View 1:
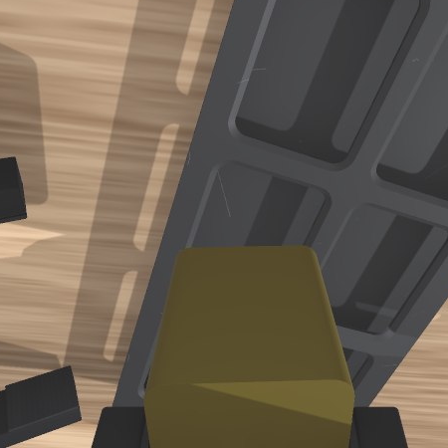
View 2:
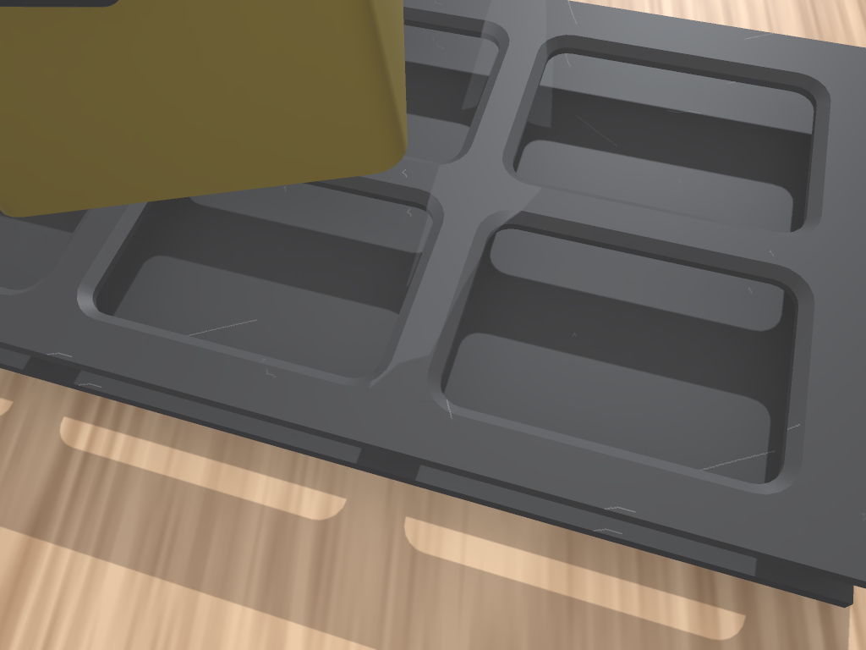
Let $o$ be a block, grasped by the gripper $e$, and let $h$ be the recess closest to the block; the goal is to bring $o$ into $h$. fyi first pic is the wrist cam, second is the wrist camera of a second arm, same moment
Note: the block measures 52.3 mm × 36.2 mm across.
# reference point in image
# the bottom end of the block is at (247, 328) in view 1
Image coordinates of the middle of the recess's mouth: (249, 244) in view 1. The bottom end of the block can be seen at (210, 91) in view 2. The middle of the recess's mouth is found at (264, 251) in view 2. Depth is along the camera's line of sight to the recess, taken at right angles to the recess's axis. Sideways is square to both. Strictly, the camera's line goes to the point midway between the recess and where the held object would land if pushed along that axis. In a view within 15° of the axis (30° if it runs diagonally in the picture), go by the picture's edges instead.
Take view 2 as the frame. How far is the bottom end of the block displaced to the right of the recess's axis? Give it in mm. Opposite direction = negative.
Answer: 1.4

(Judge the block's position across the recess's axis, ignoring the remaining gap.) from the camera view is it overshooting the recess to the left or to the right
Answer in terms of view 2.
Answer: to the right

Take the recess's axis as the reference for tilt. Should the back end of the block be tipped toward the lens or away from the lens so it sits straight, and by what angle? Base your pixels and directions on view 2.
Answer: Toward the lens, 2.8°

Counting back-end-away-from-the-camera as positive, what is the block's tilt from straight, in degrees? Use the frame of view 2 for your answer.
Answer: 2.8 degrees
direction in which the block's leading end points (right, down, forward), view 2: [0.13, 0.50, 0.85]
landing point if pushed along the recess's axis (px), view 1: (247, 248)
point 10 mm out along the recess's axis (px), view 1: (249, 262)
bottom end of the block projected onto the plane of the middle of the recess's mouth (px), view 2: (274, 254)
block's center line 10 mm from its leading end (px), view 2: (179, 27)

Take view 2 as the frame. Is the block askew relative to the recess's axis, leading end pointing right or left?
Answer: right

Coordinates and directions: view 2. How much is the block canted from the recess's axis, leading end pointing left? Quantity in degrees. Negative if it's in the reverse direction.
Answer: -4.2
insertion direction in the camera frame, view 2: [0.04, 0.49, 0.87]
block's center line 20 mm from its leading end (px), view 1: (248, 383)
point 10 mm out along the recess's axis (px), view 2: (249, 216)
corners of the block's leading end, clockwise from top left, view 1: (174, 247), (317, 244), (308, 394), (188, 398)
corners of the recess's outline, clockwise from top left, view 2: (175, 146), (439, 202), (371, 380), (78, 303)

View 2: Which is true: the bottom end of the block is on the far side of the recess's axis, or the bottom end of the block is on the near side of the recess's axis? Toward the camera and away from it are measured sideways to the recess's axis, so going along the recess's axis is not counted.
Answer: near side

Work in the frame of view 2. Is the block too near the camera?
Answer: Yes
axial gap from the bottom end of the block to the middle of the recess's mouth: 37.4 mm

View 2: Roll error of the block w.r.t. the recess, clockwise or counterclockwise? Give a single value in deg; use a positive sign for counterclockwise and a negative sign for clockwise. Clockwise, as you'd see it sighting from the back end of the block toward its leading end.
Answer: 19.5

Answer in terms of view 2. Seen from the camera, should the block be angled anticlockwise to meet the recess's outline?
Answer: No

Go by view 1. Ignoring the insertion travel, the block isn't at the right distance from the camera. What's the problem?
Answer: It's too far from the camera.

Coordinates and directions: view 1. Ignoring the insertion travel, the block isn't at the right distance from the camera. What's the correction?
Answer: Bring it closer to the camera.

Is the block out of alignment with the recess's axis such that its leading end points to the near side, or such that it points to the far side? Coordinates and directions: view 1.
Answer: far side

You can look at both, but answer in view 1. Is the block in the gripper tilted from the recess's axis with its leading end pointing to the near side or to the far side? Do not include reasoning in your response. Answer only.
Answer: far side

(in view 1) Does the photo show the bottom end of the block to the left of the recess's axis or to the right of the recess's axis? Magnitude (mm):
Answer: 0.7 mm left

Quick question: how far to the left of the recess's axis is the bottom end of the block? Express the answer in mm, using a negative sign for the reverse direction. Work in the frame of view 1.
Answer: 0.7
